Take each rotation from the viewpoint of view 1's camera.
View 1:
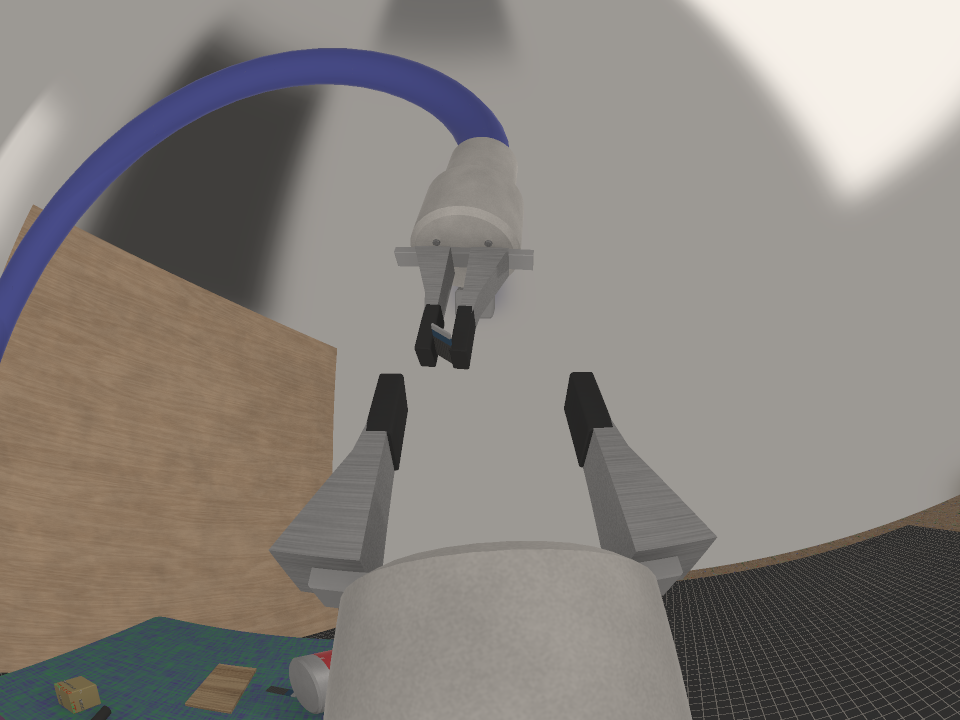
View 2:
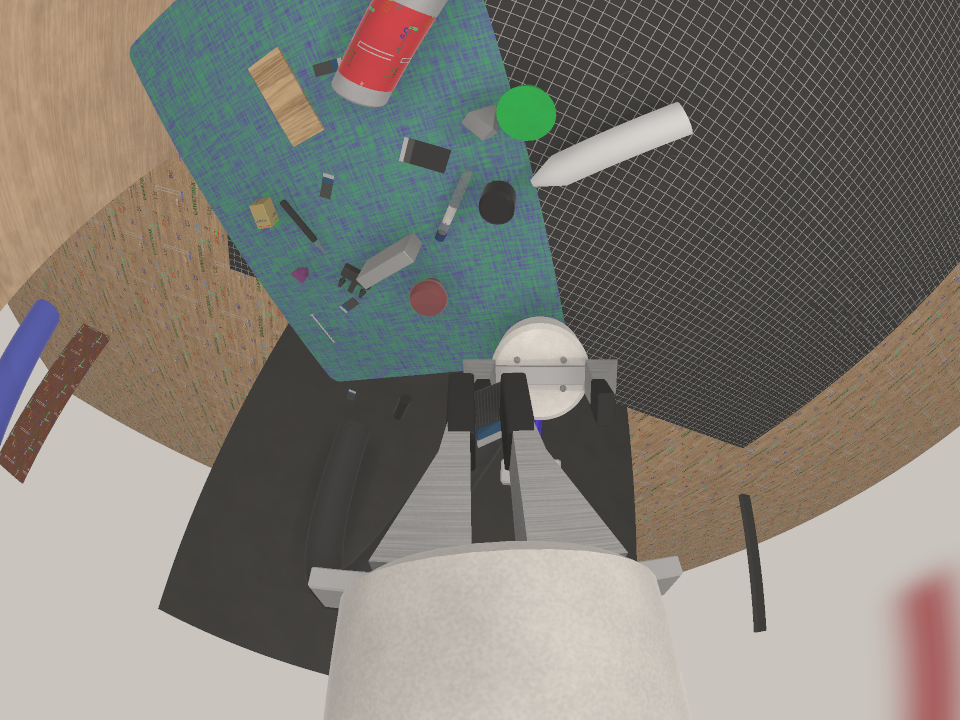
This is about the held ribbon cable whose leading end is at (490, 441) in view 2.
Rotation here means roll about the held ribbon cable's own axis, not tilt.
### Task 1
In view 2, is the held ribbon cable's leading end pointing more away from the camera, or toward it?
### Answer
Away

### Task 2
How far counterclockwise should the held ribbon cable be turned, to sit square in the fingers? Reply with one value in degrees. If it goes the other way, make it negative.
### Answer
+28

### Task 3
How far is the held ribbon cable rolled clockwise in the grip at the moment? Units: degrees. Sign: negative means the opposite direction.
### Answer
+28
